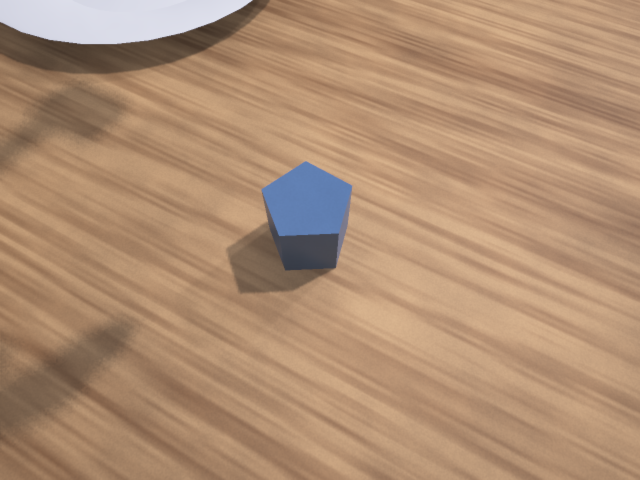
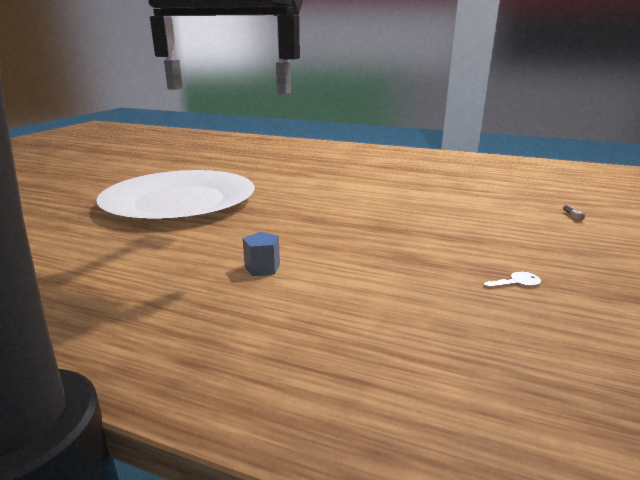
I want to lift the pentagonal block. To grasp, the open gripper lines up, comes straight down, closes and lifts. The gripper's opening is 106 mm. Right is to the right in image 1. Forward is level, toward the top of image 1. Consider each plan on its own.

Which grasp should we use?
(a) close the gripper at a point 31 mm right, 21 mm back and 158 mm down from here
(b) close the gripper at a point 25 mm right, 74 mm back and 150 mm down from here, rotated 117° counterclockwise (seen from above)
(a)
